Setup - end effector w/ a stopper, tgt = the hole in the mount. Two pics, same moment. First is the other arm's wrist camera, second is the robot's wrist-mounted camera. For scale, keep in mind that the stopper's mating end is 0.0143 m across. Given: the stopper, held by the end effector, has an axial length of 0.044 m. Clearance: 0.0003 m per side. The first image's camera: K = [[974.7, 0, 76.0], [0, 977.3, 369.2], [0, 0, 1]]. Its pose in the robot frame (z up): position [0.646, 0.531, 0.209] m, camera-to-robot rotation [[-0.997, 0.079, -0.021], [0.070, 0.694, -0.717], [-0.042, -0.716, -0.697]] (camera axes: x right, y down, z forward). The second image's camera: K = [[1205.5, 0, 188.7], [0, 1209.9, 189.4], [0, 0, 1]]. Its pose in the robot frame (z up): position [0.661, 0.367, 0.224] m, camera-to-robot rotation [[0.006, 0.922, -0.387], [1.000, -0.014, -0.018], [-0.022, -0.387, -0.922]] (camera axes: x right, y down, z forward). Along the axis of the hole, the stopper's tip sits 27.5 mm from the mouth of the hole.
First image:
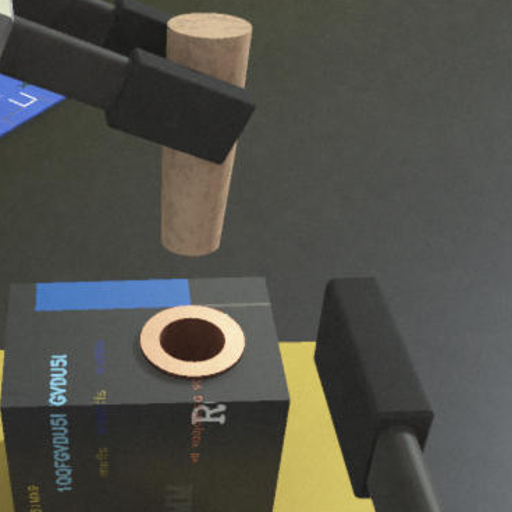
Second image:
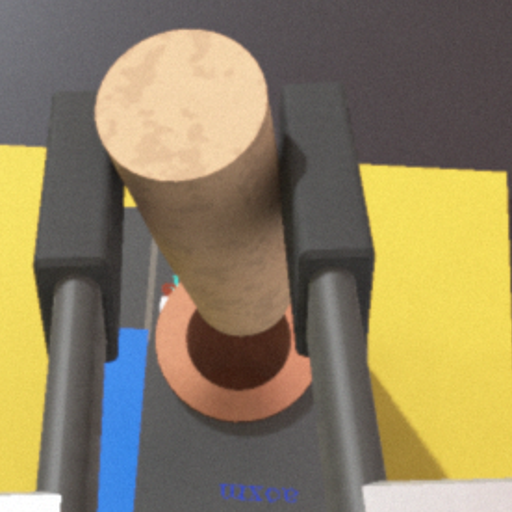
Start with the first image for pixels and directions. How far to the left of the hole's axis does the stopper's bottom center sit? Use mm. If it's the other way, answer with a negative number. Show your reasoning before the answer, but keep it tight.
Bottom at x=190, y=241, hole at x=192, y=339
Gap along the axis ≈ 27.5 mm
Pushed straight in, it lands at x=185, y=340
Its miss has a component of 6.9 px to the left
Scale that way ≈ 4.45 px/mm
Offset = 6.9 / 4.45 = 1.6 mm
Answer: 1.6

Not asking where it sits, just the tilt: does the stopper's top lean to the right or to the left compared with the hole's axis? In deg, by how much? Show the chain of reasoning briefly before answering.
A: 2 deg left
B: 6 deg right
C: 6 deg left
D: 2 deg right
Bottom at x=190, y=241
30 mm back along its center line: x=202, y=100
If it were straight, that would be at x=196, y=110
The difference has a component of 5.8 px to the right
At about 5.39 px/mm, that's 5.8 / 5.39 = 1.1 mm
Its top leans asin(1.1 / 30) = 2° that way, so its bottom points to the left
Answer: D

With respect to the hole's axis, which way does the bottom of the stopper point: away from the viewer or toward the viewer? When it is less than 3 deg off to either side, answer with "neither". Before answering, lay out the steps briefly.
Bottom at x=190, y=241
30 mm back along its center line: x=202, y=100
If it were straight, that would be at x=196, y=110
The difference has a component of 12.4 px away from the viewer
At about 2.72 px/mm, that's 12.4 / 2.72 = 4.6 mm
Its top leans asin(4.6 / 30) = 9° that way, so its bottom points toward the viewer
Answer: Toward
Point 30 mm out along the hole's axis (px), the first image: x=198, y=231
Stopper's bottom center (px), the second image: x=243, y=287
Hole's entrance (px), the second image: x=238, y=338
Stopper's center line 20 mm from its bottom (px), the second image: x=219, y=217
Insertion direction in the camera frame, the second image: [0.02, 0.39, 0.92]
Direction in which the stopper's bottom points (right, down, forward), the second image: [0.16, 0.44, 0.88]
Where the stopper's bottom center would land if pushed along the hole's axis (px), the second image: x=239, y=349

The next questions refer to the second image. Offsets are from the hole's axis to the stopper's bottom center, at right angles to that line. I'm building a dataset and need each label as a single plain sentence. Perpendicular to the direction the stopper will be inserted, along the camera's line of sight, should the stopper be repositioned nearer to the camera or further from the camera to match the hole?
It should be repositioned further from the camera.

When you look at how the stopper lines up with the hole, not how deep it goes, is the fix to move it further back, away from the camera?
Yes

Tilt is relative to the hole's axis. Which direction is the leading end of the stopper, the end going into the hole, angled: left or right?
right

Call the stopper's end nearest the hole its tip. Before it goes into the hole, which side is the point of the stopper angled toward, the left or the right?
It's angled toward the right.
